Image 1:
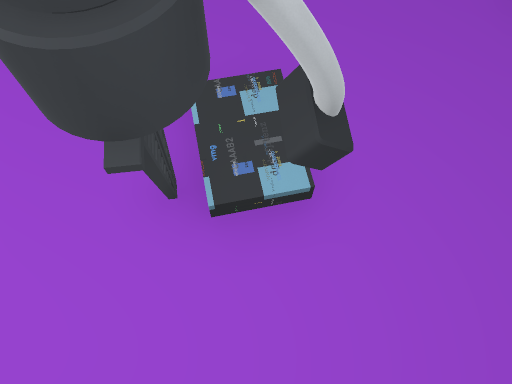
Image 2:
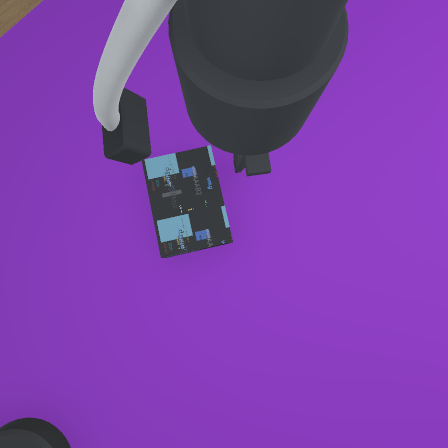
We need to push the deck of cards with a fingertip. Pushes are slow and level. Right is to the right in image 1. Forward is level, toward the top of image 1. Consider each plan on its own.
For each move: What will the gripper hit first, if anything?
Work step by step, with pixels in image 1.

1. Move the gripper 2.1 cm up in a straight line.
Path of the gripper's tip: (172, 190) to (166, 176)
Height above the table: 0.5 cm to 2.7 cm
Nothing is in the way.
Answer: Nothing

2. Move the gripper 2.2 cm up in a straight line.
Path of the gripper's tip: (172, 190) to (166, 175)
Height above the table: 0.5 cm to 2.7 cm
Nothing is in the way.
Answer: Nothing
